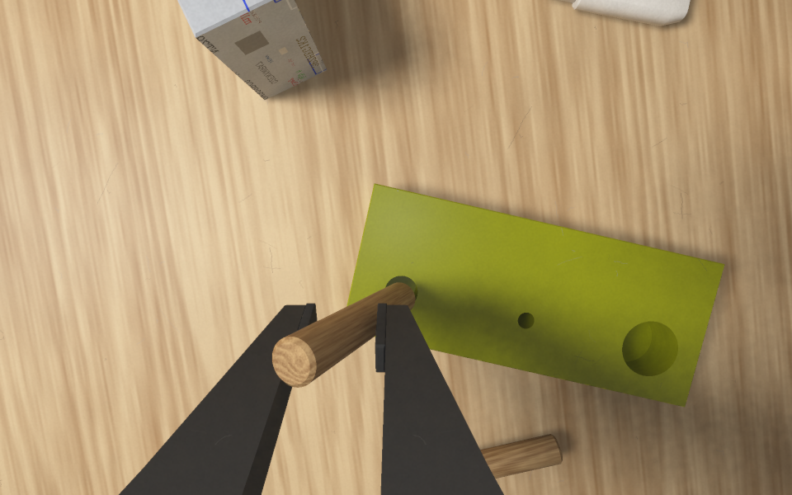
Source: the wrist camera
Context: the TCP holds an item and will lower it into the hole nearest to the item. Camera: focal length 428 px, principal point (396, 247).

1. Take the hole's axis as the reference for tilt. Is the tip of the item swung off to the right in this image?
Yes.

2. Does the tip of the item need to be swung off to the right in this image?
No.

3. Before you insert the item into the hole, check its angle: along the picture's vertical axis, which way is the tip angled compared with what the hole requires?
Up

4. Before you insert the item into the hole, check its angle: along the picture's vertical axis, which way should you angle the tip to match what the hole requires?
Down

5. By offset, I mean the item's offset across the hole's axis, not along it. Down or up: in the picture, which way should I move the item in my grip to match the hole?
up

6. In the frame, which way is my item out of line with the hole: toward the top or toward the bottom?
bottom

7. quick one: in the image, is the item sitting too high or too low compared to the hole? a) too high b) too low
b
